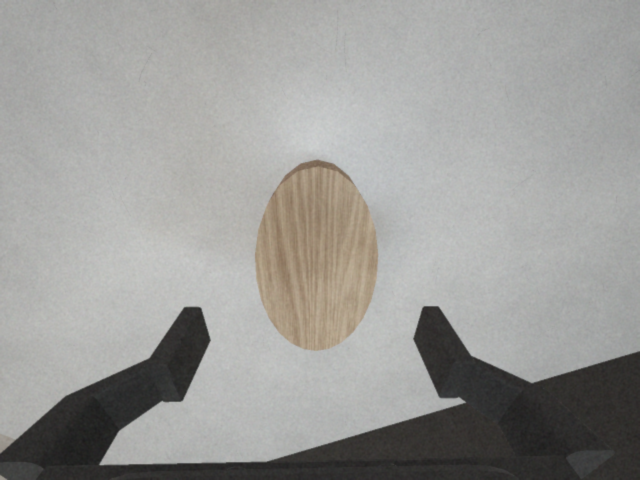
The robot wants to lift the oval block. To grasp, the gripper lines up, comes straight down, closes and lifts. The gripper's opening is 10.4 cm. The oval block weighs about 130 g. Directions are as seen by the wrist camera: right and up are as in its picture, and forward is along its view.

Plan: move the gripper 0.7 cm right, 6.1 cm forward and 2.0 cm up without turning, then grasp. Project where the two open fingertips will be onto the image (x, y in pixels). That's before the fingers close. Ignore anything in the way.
(255, 267) and (393, 268)

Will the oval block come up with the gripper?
Yes.

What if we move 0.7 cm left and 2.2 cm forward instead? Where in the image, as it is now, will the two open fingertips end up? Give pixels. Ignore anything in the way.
(212, 310) and (389, 310)

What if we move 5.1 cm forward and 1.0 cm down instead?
(242, 312) and (387, 312)

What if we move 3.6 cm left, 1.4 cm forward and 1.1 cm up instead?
(153, 294) and (342, 294)
